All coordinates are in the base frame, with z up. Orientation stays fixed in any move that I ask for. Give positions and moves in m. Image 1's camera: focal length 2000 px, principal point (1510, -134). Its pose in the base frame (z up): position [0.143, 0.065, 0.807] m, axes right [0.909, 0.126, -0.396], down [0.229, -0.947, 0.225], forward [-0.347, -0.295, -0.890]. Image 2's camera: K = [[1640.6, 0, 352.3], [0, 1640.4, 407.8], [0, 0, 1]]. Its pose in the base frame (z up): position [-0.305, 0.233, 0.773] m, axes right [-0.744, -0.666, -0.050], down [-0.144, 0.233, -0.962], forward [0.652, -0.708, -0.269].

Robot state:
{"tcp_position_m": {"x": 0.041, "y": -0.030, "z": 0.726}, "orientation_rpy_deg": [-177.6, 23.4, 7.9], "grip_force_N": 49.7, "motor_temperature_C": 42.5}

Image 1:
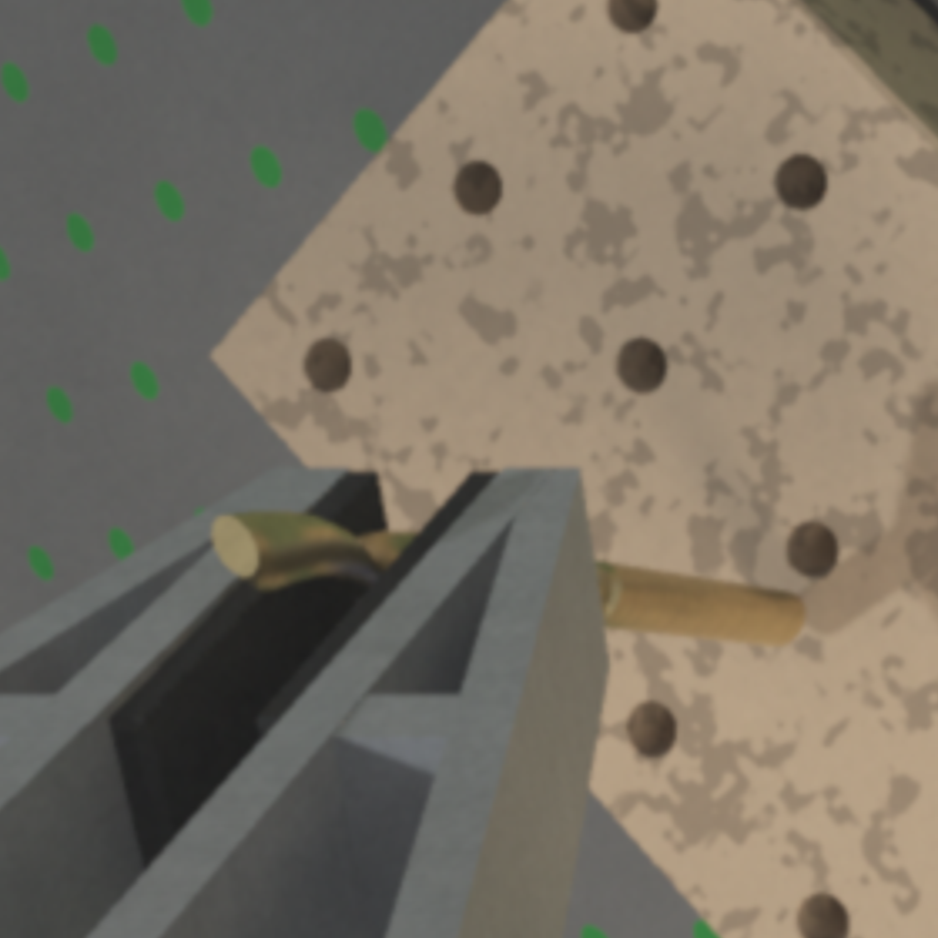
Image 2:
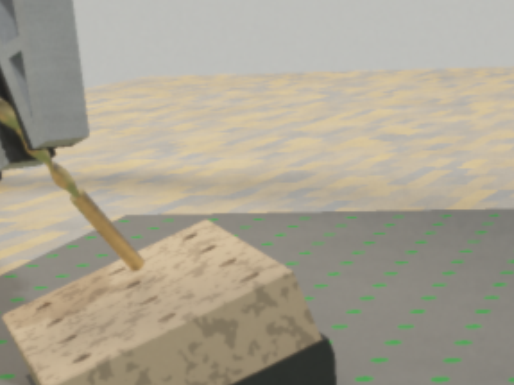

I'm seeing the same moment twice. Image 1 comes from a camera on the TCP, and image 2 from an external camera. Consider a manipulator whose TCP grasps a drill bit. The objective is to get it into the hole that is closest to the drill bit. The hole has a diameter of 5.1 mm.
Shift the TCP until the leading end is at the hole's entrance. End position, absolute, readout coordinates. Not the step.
{"x": 0.040, "y": -0.026, "z": 0.721}
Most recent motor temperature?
42.5 C
